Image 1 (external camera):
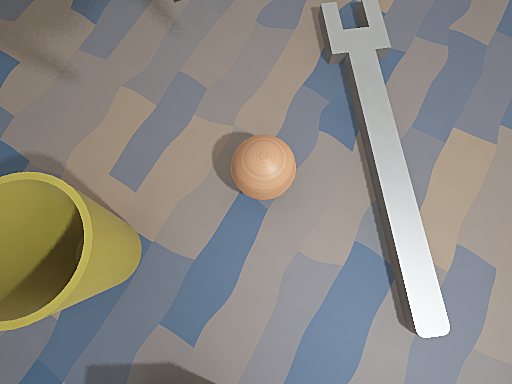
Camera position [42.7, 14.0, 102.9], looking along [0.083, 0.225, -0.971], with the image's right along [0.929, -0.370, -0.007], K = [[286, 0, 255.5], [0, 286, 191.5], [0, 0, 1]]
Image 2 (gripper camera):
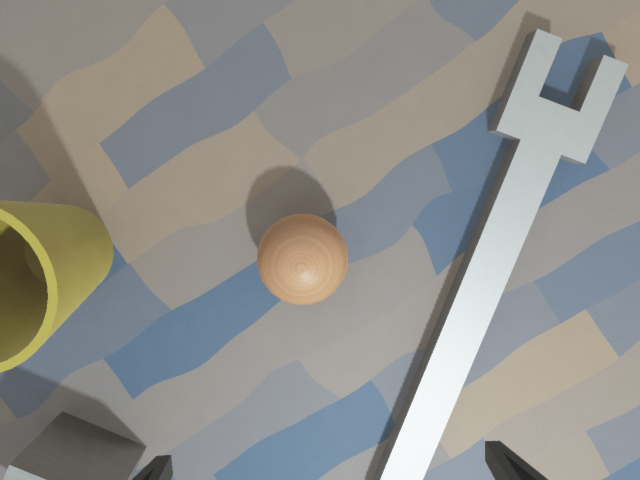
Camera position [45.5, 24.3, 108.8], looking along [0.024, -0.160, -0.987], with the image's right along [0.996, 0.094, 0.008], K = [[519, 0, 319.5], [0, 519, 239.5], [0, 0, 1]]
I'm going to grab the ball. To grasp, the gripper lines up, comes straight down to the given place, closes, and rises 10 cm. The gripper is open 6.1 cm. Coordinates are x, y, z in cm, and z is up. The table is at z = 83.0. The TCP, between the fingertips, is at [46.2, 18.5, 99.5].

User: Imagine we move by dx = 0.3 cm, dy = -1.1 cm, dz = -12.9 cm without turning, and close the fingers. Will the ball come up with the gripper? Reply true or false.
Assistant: false

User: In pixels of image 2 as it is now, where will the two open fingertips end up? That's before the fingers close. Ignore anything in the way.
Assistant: [255, 316] and [393, 310]

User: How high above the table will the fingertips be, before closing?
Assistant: 3.6 cm

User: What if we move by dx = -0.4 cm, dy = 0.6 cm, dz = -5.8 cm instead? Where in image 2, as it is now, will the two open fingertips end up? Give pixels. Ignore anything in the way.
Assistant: [213, 333] and [414, 324]

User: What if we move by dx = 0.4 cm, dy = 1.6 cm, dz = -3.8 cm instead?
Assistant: [228, 325] and [460, 315]

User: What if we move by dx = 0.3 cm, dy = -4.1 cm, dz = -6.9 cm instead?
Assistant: [230, 457] and [410, 449]

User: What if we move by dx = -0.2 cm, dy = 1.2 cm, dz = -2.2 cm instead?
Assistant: [193, 361] and [454, 349]

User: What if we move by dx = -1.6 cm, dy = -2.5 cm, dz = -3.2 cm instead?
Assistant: [140, 476] and [372, 466]

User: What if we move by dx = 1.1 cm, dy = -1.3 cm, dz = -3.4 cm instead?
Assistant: [245, 436] and [477, 426]
